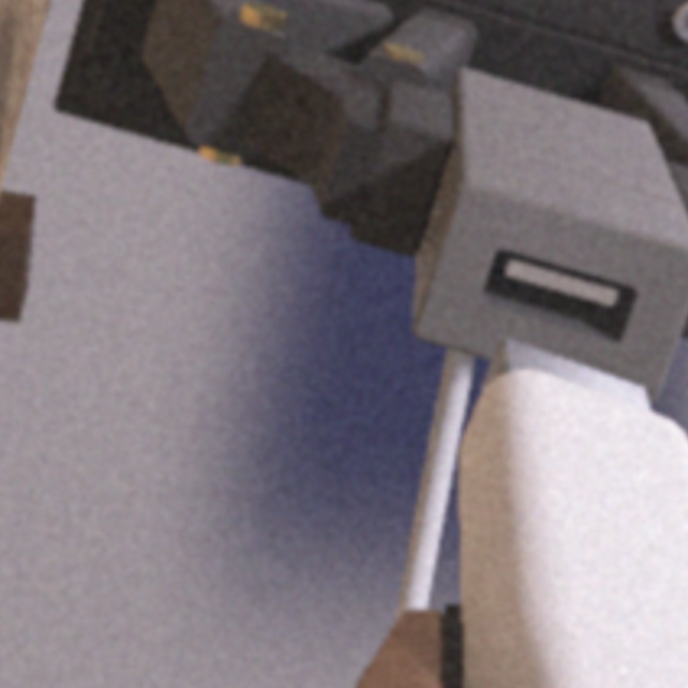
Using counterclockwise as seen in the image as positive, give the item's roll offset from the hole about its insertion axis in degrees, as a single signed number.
-4.4
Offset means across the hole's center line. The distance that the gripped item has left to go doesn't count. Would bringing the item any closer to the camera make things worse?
No
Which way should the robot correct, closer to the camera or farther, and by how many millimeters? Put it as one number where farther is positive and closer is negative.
-2 mm
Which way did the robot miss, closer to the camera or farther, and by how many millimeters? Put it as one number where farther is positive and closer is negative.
+2 mm
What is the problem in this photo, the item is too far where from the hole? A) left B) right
A
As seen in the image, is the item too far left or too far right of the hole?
Too far left
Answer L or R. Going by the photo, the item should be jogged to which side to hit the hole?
R
